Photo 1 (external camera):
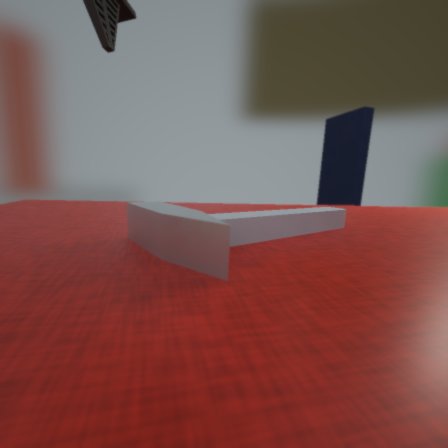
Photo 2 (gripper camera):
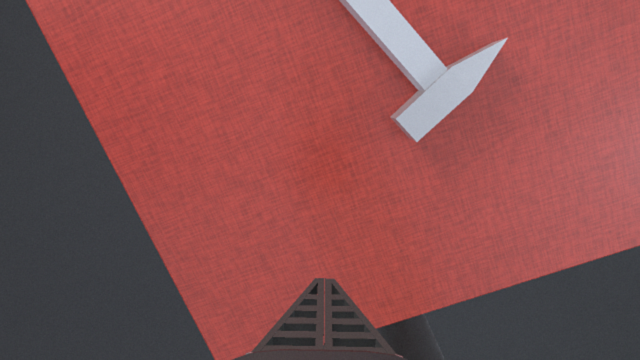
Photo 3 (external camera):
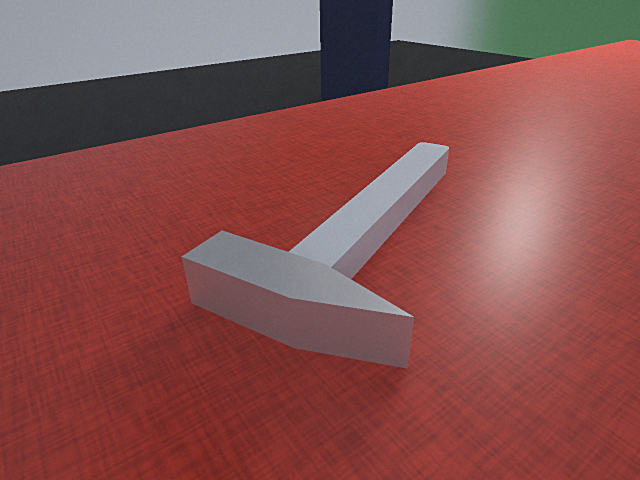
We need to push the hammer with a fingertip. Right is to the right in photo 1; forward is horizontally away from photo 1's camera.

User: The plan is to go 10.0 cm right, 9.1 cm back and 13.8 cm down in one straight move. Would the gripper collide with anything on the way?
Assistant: Yes
